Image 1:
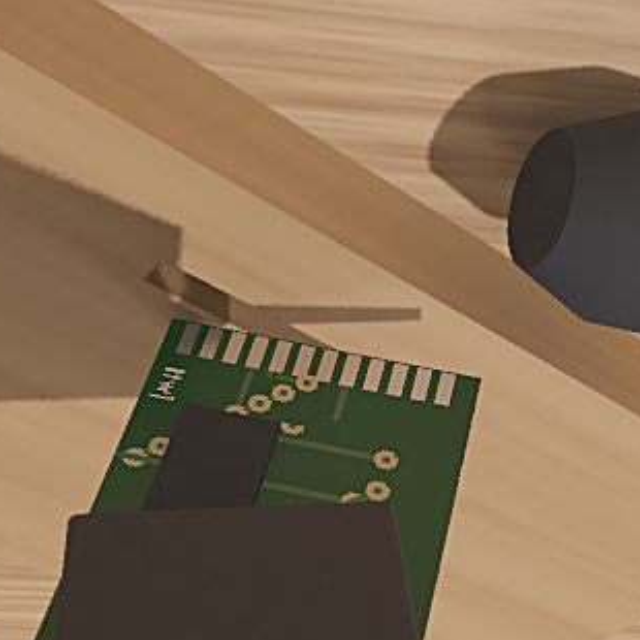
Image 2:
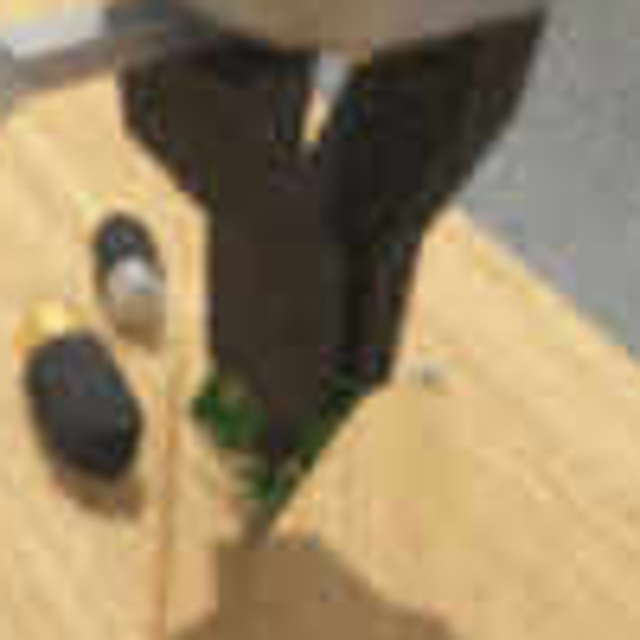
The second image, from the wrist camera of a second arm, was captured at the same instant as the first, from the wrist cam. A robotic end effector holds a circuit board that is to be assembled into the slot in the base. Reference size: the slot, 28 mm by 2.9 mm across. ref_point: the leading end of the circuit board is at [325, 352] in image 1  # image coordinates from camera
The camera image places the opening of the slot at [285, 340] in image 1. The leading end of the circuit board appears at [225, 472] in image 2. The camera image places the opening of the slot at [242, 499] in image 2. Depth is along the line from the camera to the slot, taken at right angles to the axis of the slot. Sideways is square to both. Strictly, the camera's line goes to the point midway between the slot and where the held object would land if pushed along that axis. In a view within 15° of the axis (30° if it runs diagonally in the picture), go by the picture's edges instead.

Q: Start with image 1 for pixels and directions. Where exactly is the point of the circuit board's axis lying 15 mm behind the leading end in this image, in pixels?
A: [281, 487]
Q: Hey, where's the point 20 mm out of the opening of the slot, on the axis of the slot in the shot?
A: [296, 531]
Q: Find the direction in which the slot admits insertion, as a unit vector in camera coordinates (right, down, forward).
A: [-0.06, -0.82, 0.57]
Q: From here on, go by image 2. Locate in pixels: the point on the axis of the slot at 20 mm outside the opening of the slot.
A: [277, 401]
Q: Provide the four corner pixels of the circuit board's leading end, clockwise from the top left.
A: [183, 412], [191, 411], [268, 533], [260, 535]
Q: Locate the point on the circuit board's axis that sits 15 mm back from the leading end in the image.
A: [261, 416]
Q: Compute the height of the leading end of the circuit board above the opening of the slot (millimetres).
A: 4.0 mm
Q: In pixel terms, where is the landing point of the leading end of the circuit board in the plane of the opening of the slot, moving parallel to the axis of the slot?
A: [218, 490]
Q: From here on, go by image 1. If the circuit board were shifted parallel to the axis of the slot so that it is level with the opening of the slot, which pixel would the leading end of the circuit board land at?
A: [322, 317]
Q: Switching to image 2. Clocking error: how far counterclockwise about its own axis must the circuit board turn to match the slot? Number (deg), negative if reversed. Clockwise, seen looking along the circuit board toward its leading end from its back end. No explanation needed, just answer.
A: -39
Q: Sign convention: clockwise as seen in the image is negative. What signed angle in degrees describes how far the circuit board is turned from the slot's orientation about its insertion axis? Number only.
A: 39
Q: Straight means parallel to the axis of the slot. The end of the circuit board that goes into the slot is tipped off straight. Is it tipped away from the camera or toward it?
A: away
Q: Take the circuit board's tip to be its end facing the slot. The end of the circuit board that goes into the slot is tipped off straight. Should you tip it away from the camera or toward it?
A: toward
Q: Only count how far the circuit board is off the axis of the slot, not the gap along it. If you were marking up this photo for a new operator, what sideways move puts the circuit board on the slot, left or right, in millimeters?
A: Right, 4.3 mm
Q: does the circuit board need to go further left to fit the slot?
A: no
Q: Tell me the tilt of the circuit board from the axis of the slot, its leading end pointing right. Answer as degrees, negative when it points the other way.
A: -10
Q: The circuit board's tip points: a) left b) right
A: a
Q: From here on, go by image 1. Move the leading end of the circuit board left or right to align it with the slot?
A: Left
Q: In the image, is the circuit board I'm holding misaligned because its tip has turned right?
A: Yes
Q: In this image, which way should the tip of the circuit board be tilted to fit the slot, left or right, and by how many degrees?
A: Left, 17 degrees
